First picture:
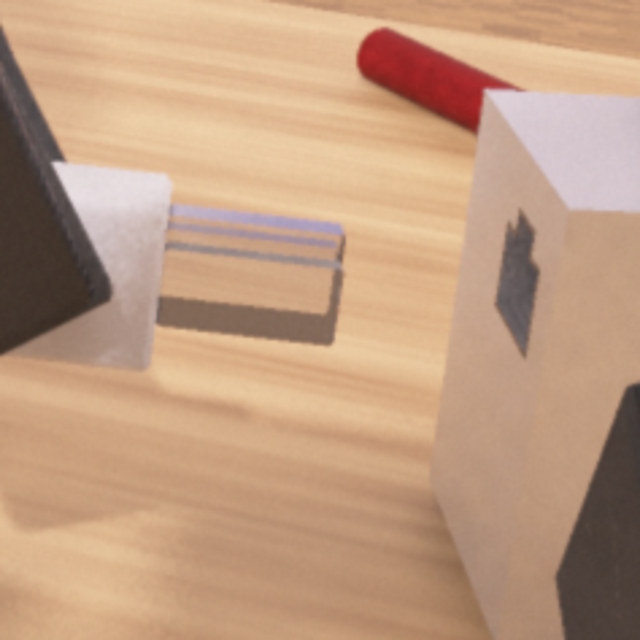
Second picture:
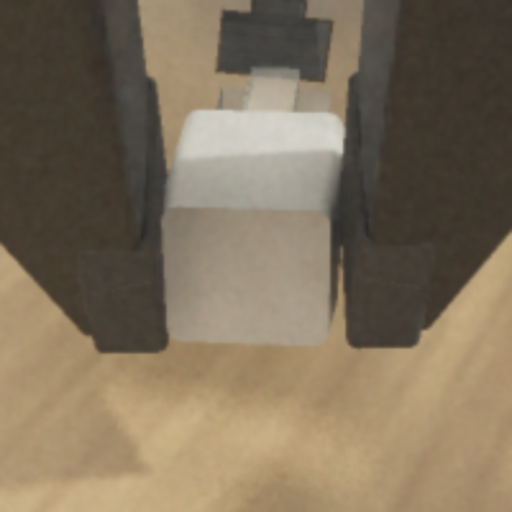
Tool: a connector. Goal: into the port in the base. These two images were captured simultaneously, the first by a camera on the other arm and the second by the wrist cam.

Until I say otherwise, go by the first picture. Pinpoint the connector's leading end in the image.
(335,293)

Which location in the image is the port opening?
(516,288)

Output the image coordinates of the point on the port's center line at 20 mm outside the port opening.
(284,278)

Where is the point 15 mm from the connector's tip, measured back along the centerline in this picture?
(161,272)

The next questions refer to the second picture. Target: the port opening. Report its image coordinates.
(274,46)

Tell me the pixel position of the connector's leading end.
(276,114)

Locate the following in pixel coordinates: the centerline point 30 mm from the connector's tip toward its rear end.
(251,250)

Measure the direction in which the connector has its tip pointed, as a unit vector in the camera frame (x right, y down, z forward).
[0.07, -0.46, 0.89]

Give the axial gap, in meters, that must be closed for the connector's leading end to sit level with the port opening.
0.0155 m

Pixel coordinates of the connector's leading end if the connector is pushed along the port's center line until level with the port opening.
(273,55)

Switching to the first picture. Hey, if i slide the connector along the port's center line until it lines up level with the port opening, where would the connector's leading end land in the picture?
(514,301)

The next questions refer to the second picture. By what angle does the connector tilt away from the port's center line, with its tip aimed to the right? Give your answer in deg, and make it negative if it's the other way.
5

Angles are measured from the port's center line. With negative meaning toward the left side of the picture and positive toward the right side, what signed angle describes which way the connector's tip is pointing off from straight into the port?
+5°

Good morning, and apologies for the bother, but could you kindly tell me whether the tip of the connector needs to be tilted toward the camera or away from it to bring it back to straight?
Toward

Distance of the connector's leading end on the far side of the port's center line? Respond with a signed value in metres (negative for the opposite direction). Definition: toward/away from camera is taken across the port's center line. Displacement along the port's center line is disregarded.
0.0011

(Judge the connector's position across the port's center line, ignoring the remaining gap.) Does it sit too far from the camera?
Yes.

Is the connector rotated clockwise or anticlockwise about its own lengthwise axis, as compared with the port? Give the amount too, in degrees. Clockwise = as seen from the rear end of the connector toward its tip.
anticlockwise, 7°

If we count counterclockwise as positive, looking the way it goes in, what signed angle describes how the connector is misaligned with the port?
7°

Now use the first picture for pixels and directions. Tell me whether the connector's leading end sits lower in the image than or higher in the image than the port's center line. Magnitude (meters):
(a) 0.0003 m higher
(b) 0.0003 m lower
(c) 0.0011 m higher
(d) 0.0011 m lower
d

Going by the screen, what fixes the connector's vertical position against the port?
Bring it higher
